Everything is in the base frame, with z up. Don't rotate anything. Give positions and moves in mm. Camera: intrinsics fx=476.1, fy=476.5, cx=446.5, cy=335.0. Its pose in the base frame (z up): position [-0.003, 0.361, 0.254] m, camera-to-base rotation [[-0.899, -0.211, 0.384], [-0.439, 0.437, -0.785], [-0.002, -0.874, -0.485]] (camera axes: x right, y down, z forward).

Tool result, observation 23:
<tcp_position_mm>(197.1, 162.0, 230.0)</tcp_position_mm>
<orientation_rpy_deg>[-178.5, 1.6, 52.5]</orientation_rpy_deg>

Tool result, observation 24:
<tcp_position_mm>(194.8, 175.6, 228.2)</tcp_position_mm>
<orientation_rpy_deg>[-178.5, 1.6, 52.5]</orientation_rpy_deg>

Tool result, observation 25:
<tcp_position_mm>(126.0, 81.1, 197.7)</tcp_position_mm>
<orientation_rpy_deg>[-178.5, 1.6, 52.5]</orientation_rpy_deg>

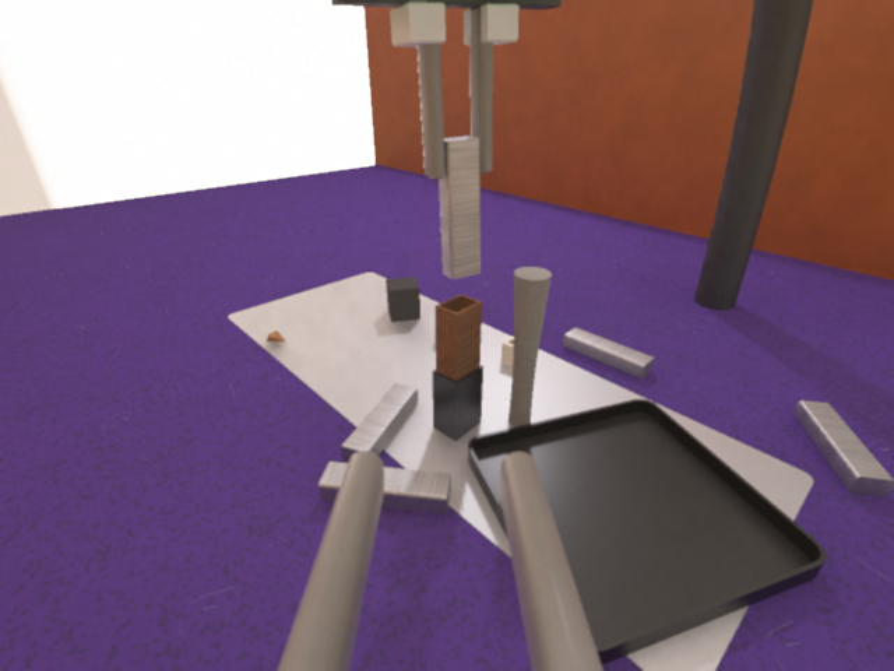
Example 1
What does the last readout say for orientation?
[-178.5, 1.6, 52.5]
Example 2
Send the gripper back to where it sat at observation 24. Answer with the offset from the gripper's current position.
(68.8, 94.5, 30.5)
